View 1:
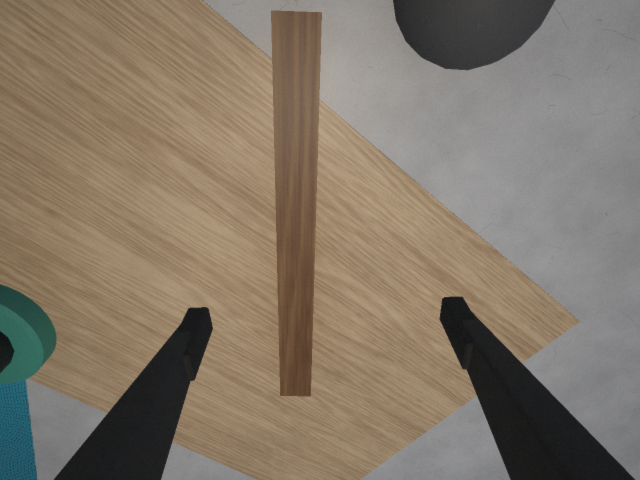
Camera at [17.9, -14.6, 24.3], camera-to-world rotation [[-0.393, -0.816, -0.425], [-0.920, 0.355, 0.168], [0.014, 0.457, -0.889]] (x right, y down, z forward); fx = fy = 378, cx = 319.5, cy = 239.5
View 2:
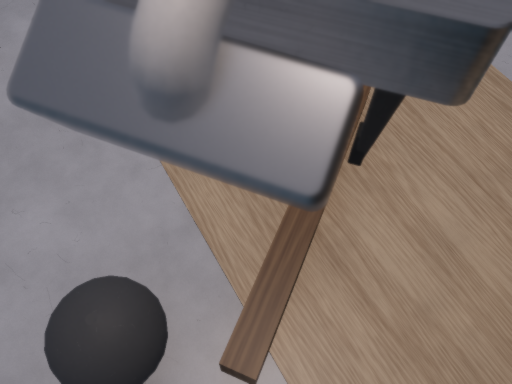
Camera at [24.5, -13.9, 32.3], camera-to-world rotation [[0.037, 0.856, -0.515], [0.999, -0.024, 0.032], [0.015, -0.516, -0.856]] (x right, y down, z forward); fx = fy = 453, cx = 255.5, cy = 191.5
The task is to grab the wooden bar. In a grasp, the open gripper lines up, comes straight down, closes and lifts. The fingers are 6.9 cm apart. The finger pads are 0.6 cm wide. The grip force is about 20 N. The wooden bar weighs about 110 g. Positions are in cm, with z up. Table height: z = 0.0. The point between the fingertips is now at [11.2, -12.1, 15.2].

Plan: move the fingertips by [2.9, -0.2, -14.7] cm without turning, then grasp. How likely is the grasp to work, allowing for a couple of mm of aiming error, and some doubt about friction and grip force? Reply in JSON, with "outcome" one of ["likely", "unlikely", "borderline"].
{"outcome": "likely"}

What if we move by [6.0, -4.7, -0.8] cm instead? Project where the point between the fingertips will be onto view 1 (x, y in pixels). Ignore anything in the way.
[410, 35]

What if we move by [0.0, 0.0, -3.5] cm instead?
[323, 255]

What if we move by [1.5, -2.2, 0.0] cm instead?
[378, 247]

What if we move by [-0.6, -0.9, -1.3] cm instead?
[358, 294]

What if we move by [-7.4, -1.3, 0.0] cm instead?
[432, 446]

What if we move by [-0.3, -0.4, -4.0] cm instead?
[333, 251]

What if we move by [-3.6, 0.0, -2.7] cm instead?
[357, 335]

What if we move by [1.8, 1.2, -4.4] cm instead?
[277, 217]
